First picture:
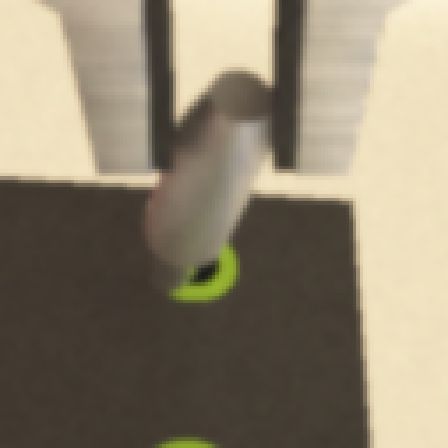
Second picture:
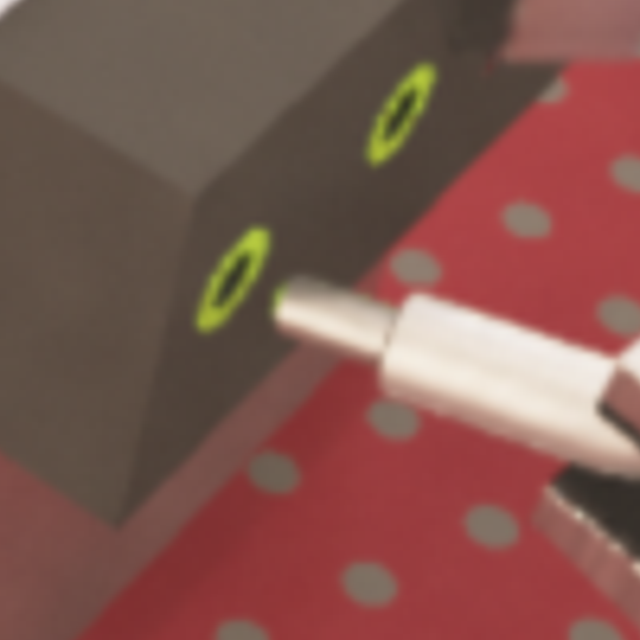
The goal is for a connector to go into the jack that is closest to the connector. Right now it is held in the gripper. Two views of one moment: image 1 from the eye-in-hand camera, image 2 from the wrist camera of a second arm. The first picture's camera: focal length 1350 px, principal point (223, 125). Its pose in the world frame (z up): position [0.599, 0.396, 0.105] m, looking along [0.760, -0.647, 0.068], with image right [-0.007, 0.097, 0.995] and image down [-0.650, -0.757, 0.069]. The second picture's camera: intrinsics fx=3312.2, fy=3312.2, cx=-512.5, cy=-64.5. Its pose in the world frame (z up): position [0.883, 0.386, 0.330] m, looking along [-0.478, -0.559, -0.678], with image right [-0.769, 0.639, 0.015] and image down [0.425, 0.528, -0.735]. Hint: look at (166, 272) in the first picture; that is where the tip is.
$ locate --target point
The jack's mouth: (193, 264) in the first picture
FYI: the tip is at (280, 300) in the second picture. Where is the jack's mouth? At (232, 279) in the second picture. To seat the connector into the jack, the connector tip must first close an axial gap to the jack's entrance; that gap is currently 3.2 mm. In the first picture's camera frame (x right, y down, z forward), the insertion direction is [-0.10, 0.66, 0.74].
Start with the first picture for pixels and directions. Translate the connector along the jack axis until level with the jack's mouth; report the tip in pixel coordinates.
(164, 289)
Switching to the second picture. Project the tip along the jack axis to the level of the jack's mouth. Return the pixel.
(249, 281)
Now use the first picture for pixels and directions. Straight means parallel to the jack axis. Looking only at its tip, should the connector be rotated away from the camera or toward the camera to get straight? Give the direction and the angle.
Toward the camera, 9°
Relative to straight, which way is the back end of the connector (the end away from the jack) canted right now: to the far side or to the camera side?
Camera side
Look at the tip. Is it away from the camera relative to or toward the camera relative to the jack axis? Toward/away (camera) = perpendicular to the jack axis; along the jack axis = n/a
Toward
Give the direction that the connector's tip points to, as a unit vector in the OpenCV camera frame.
[-0.22, 0.52, 0.83]
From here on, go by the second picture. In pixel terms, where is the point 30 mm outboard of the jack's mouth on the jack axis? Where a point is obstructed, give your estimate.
(539, 467)
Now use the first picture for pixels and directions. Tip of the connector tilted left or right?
Left
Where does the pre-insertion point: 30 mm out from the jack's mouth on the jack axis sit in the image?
(217, 87)
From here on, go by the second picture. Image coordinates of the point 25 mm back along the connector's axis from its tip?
(560, 399)
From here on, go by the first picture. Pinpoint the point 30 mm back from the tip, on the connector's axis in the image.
(224, 135)
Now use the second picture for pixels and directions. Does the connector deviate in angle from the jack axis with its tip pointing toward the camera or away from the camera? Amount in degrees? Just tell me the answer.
Toward, 1°
